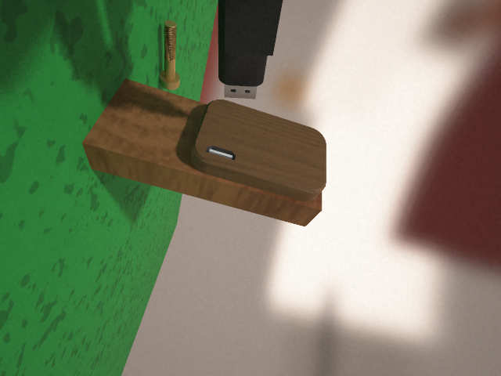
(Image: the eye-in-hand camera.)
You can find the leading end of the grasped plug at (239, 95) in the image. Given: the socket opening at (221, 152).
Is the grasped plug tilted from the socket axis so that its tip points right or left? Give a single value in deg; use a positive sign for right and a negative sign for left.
9.0
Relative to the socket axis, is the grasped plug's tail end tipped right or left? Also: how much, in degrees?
Left, 9.0°
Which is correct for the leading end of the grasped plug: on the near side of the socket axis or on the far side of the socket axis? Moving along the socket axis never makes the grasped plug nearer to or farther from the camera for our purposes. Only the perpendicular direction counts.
Far side
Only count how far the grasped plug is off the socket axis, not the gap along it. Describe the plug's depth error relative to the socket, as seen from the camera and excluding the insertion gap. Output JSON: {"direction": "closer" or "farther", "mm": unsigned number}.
{"direction": "farther", "mm": 18}
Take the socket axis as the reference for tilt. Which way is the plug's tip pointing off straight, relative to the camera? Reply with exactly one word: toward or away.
away
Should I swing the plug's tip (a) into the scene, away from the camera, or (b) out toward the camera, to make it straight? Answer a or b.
b
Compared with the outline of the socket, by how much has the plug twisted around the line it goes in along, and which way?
Anticlockwise, 11.0°.
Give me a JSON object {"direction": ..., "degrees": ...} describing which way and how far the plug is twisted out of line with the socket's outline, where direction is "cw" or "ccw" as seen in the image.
{"direction": "ccw", "degrees": 11.0}
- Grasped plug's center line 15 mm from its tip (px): (242, 66)
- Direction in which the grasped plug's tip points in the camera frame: [-0.09, 0.50, 0.86]
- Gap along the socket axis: 21 mm
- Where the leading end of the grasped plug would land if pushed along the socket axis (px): (230, 126)
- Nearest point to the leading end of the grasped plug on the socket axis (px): (229, 121)
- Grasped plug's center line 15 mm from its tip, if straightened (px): (248, 66)
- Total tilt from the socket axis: 9.8°
